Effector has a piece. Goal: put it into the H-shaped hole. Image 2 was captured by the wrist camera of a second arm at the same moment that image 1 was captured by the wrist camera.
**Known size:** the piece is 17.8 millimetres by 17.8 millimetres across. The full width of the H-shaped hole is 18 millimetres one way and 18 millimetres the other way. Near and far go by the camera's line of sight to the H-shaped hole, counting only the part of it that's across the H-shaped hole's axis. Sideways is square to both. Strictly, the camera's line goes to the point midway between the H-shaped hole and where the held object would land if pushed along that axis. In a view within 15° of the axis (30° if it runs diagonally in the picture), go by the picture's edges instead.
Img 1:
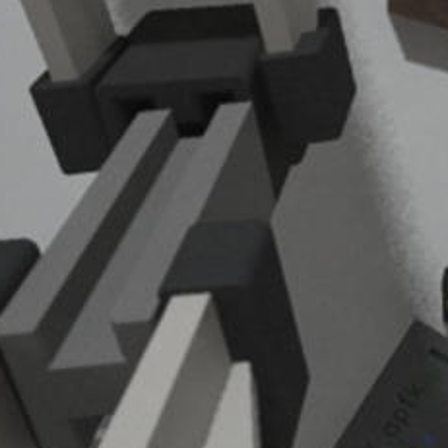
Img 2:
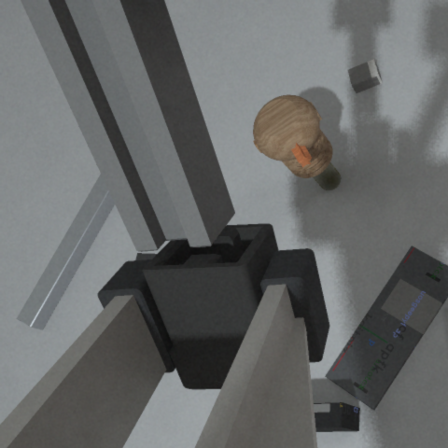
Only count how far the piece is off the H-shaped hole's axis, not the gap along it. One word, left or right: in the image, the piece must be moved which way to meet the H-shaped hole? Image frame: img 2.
right

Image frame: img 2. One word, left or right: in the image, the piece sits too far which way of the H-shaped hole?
left

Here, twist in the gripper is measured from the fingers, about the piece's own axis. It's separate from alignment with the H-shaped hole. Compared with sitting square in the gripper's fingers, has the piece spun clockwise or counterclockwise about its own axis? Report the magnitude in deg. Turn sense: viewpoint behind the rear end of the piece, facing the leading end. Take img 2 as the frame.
0°

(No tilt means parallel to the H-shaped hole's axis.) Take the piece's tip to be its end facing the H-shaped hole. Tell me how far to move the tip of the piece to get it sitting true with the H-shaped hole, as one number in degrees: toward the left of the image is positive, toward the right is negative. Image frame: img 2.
2°

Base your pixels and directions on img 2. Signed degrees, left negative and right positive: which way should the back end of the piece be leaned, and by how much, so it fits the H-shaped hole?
+2°

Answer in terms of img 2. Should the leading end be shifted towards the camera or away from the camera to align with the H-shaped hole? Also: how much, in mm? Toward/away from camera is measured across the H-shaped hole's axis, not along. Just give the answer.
towards, 2.2 mm
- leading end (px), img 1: [210, 158]
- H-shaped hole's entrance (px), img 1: [187, 151]
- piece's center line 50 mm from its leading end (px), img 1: [137, 306]
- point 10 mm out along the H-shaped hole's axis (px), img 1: [173, 176]
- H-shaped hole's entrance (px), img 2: [210, 245]
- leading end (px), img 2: [189, 233]
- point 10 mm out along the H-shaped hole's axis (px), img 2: [198, 206]
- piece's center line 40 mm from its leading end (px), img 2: [118, 52]
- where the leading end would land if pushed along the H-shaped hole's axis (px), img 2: [193, 245]
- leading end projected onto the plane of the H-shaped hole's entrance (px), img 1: [214, 150]
